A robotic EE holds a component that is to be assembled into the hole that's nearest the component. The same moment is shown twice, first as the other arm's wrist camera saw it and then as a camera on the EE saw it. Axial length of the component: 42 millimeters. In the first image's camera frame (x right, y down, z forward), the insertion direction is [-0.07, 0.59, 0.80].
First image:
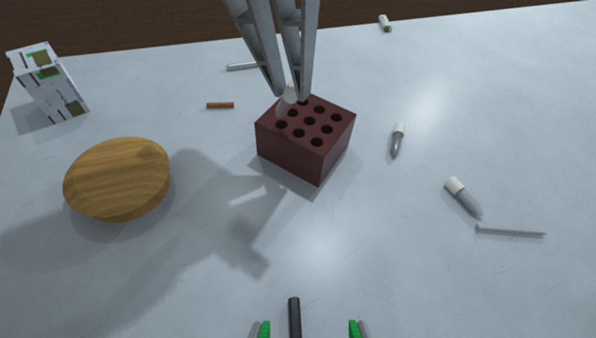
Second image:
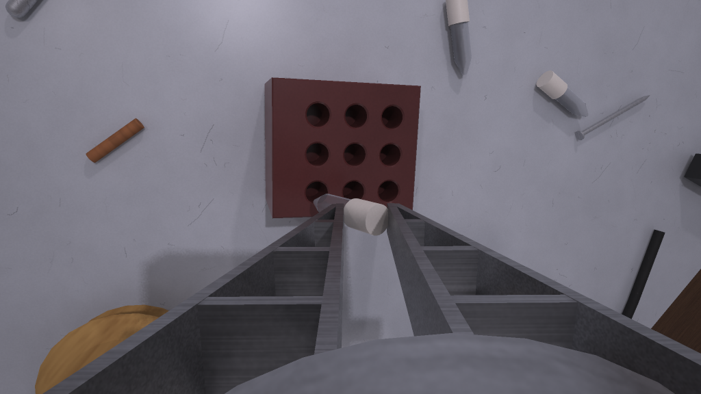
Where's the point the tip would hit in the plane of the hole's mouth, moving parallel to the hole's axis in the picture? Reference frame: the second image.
(312, 198)
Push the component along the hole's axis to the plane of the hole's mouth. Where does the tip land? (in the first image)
(277, 124)
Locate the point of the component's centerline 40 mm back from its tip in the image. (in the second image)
(374, 218)
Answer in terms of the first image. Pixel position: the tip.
(277, 117)
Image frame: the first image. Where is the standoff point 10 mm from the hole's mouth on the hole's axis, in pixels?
(281, 115)
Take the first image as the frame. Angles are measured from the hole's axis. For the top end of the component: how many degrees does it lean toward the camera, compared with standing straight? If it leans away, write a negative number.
+11°
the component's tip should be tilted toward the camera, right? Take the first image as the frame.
yes
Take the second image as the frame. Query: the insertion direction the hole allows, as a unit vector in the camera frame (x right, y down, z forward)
[-0.27, -0.20, 0.94]
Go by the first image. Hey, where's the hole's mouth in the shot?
(281, 124)
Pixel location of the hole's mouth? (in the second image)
(317, 193)
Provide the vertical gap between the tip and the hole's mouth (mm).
8 mm
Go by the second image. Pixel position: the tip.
(315, 201)
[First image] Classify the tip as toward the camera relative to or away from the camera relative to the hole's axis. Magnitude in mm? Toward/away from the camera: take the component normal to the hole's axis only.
toward, 1 mm
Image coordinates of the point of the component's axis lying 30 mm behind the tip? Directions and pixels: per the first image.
(290, 95)
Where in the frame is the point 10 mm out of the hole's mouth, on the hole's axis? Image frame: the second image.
(321, 197)
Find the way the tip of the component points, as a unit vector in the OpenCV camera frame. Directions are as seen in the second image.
[-0.61, -0.15, 0.78]
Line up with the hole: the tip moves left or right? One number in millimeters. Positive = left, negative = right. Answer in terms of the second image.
-2
